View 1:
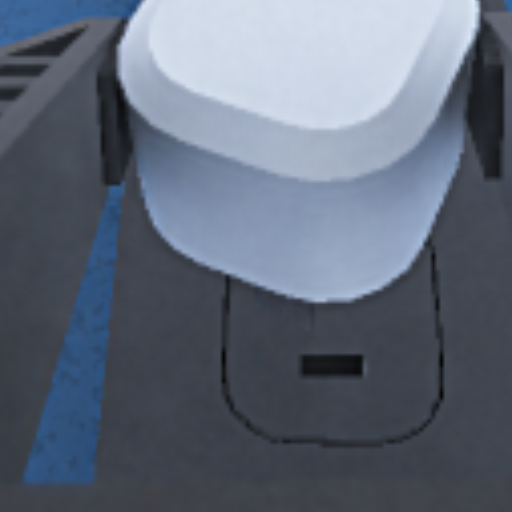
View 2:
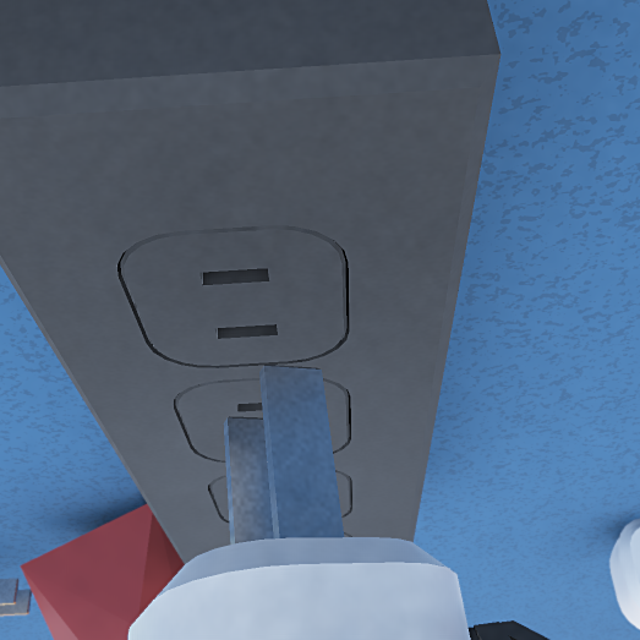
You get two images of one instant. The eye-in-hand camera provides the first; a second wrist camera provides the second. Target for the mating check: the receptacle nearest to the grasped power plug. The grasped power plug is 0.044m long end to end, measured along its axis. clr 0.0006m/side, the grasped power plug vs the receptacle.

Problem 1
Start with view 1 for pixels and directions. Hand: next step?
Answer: Tilt the grasped power plug's rear end 4° right, pivoting on its tip. Twist it 24° counterclockwise, as seen from its rear end. Move the grasped power plug 3 mm right and 1 mm away from the camera. Then guide it straight in.
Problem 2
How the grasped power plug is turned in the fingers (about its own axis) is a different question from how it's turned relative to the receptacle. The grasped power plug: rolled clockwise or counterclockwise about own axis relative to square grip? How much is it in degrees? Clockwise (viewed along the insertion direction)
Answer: 24° clockwise
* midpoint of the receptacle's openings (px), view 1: (332, 315)
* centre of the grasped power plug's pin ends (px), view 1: (309, 269)
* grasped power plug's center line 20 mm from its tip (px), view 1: (305, 166)
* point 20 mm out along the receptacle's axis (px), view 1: (344, 224)
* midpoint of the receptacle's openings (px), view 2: (241, 305)
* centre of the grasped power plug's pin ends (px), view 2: (270, 394)
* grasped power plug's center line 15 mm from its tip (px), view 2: (283, 537)
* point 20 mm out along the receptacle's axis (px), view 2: (240, 475)
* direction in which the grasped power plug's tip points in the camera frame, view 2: [-0.12, -0.79, 0.60]
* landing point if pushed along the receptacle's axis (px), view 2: (268, 301)
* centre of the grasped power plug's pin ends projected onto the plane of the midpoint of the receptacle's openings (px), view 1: (304, 319)
